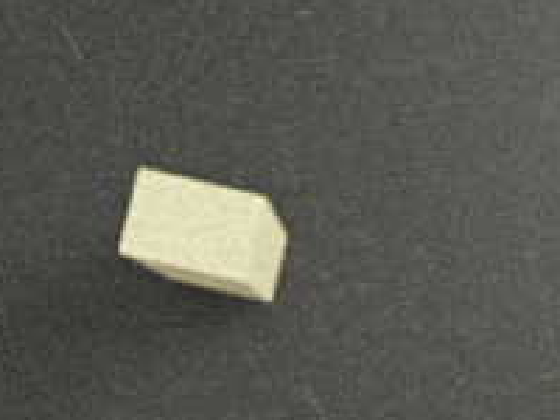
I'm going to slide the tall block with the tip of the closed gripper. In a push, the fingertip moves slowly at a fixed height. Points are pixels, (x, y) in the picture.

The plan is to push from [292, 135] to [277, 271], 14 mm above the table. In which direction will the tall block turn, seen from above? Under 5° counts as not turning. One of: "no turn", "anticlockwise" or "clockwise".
clockwise
